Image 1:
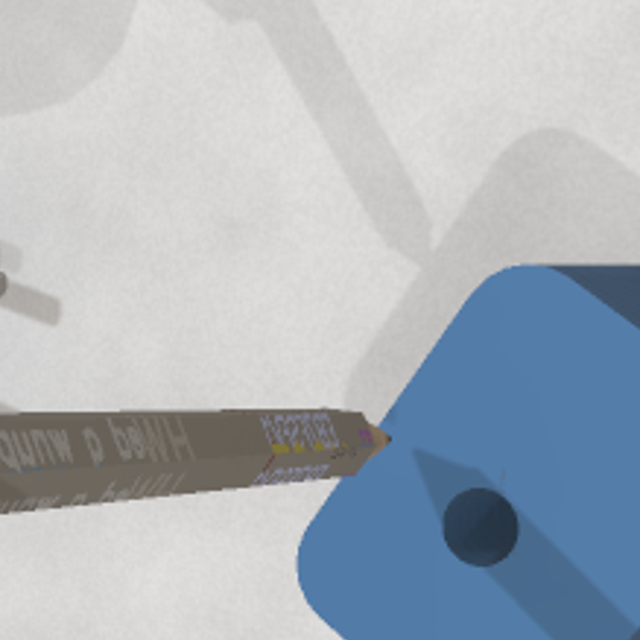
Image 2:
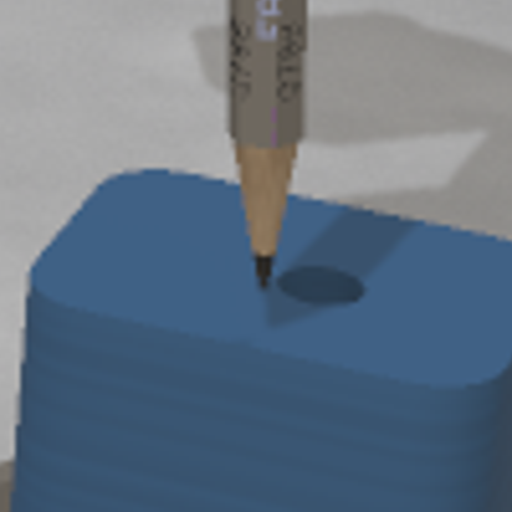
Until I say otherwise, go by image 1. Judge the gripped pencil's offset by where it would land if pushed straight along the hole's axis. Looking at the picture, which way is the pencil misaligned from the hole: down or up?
Up
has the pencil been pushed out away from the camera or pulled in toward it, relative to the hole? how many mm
pushed out away from the camera, 5.8 mm
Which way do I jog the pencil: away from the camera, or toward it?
toward
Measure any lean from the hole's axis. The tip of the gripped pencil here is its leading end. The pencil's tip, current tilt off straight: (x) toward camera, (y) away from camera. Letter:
y
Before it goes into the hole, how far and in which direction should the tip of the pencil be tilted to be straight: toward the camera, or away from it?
6° toward the camera
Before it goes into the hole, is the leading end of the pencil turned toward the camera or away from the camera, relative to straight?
away
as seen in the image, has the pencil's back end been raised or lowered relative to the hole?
it's been raised.
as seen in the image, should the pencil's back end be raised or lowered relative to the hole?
it should be lowered.
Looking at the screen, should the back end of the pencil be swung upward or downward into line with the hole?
downward
